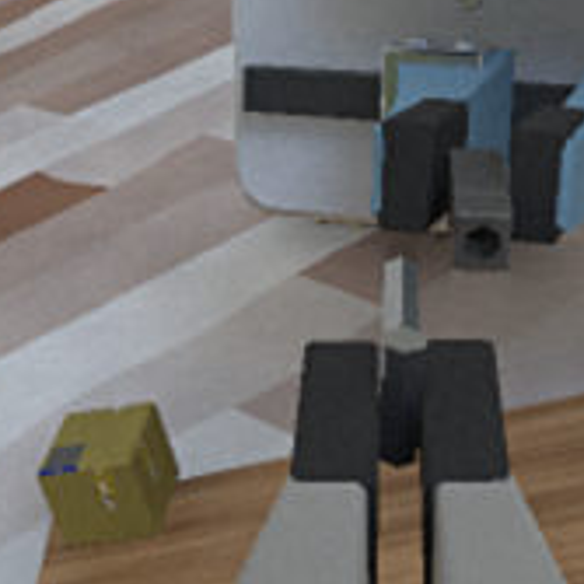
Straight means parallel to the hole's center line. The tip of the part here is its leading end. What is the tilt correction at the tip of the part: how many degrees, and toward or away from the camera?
5° away from the camera
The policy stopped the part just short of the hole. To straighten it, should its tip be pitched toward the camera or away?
Its tip should be pitched away from the camera.
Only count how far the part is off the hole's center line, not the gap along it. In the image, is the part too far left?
Yes
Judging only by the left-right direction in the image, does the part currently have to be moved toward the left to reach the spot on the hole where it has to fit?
No
